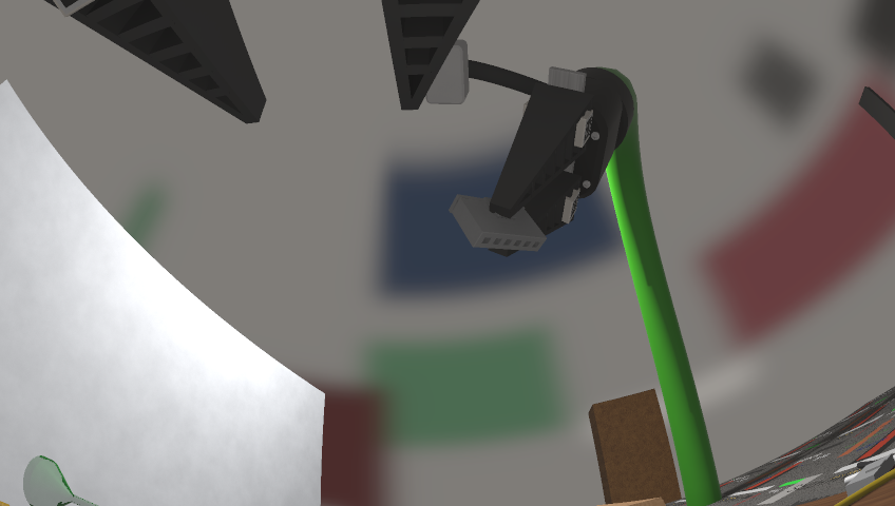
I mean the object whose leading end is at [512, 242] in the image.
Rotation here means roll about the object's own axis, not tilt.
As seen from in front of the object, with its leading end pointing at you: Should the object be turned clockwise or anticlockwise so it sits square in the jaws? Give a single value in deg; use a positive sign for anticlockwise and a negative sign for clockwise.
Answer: +28
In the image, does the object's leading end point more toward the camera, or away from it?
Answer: Toward
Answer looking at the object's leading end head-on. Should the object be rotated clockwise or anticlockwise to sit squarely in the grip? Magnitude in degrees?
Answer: Anticlockwise, 28°
